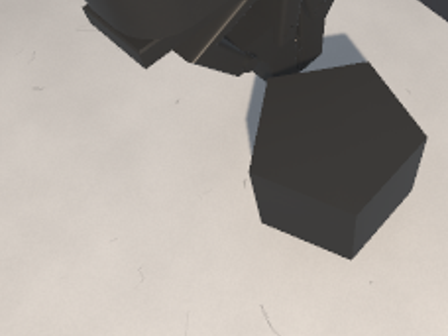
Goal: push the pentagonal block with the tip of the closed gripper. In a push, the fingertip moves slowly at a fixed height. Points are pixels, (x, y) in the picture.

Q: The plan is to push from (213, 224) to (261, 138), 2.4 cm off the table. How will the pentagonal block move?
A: It slides, and turns clockwise by about 40° (seen from above).
